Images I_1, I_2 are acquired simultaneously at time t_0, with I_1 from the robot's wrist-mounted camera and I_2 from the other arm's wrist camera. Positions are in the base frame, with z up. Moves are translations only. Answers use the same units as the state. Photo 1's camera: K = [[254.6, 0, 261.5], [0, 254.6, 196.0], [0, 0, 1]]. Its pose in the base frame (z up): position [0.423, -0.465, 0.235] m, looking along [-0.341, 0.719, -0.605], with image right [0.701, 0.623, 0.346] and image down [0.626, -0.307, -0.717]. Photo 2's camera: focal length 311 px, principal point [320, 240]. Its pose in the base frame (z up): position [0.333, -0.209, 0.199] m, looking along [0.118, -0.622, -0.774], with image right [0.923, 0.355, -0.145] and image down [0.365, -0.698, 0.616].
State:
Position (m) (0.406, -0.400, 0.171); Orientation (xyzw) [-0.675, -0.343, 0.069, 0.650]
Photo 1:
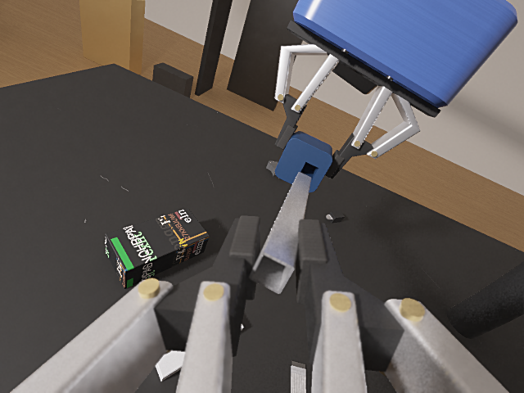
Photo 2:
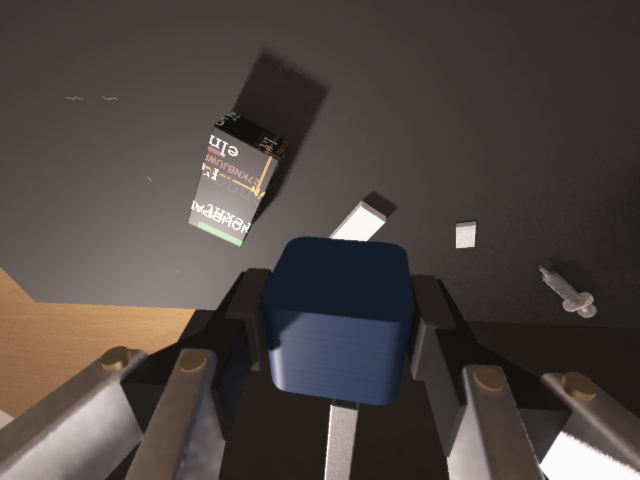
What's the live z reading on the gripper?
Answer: 0.171

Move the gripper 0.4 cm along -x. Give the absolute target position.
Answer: (0.402, -0.400, 0.171)

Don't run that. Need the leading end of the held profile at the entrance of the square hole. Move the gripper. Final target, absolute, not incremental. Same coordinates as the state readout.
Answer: (0.399, -0.375, 0.167)
